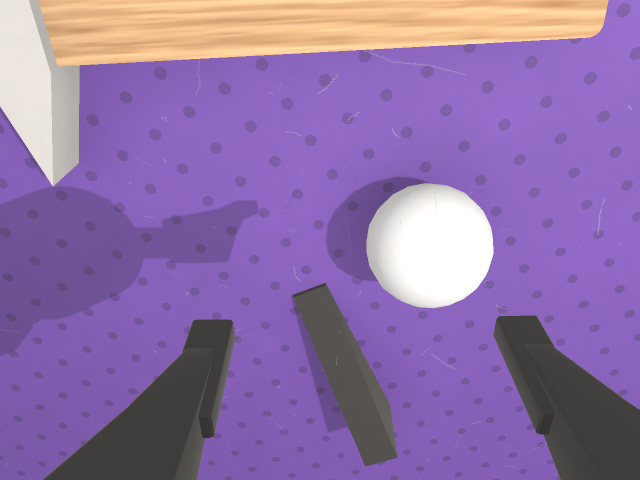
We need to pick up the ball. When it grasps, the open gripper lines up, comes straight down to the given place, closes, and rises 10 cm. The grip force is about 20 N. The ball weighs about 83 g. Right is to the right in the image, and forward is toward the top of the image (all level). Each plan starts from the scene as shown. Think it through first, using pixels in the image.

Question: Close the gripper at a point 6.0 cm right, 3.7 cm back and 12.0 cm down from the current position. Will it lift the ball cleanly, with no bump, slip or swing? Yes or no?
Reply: Open fingertips: (397, 229) and (533, 227)
Their height above the table: 3.9 cm
Way in: a finger hits the ball at (401, 252).
Answer: No

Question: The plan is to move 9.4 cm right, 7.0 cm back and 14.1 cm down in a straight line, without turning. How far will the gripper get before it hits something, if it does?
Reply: Path of the gripper's tip: (364, 327) to (507, 263)
Height above the table: 16.0 cm to 1.9 cm
After 12.9 cm, a finger hits the ball at (411, 278).
Answer: About 12.9 cm

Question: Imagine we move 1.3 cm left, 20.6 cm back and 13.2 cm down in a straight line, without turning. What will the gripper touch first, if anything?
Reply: Path of the gripper's tip: (364, 327) to (318, 440)
Height above the table: 16.0 cm to 2.7 cm
After 22.2 cm, a finger hits the wedge at (387, 438).
Answer: The wedge
